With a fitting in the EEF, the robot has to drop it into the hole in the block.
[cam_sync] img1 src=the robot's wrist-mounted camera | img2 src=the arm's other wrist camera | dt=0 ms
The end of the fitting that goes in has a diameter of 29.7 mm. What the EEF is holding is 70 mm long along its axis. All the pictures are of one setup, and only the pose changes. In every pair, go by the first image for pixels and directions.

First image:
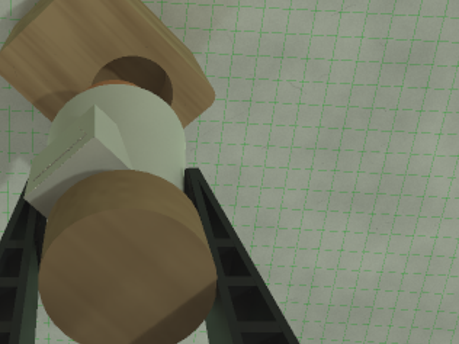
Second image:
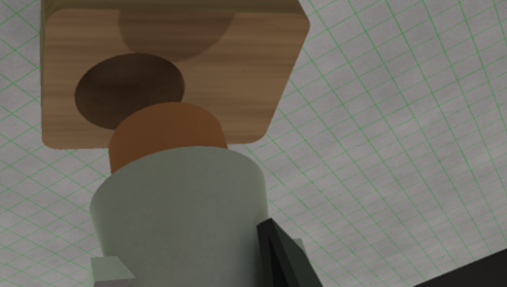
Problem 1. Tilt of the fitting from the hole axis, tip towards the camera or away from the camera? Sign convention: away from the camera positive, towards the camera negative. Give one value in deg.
0
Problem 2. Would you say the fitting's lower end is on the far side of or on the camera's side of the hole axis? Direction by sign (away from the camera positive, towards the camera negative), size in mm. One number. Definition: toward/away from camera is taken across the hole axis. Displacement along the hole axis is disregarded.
-1.8
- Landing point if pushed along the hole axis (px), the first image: (111, 92)

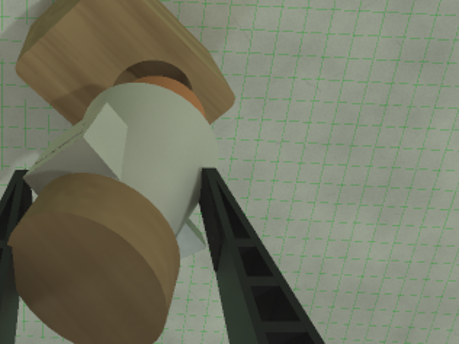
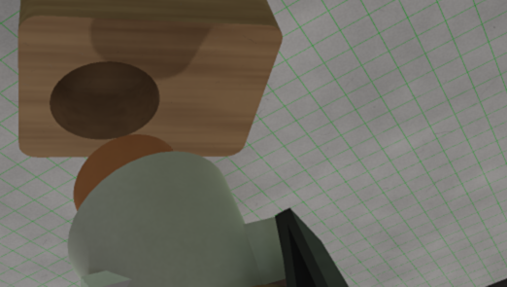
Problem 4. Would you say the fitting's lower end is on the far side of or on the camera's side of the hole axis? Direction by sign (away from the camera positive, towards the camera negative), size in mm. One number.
-6.3
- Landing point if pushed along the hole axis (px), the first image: (153, 82)

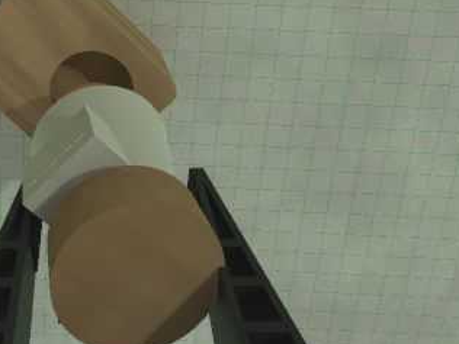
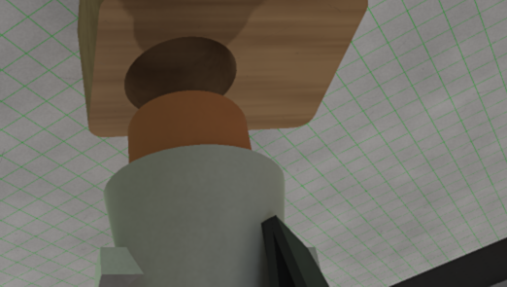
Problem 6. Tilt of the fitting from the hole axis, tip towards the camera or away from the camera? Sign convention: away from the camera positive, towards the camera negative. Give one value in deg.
0
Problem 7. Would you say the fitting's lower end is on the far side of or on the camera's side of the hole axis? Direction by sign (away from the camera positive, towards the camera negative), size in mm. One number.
+3.8
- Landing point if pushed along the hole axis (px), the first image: (91, 100)

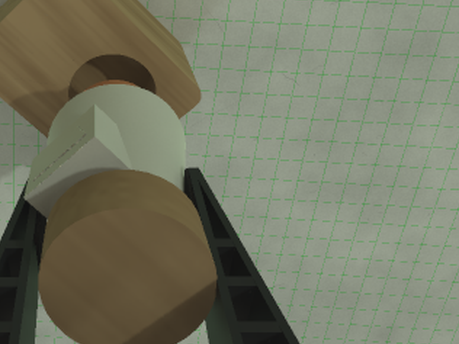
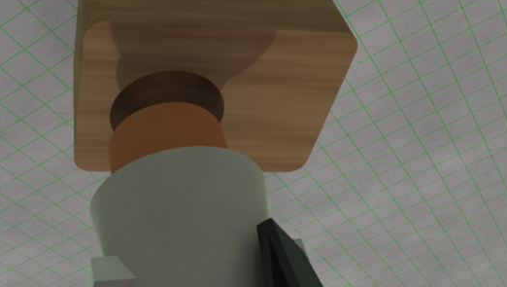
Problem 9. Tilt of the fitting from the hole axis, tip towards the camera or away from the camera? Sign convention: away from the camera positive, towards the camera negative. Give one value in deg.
+5
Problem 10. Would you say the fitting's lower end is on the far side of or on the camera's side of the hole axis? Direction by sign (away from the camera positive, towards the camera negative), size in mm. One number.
+3.1
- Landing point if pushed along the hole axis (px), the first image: (112, 101)

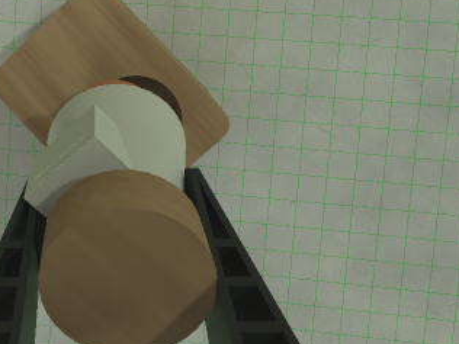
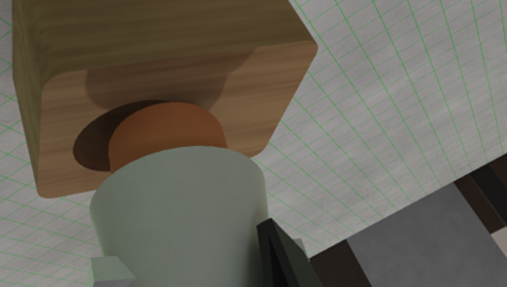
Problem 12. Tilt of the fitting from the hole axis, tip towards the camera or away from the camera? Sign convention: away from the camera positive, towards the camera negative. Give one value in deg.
-11
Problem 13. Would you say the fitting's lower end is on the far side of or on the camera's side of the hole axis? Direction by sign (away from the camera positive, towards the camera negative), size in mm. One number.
-2.1
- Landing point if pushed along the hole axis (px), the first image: (114, 114)
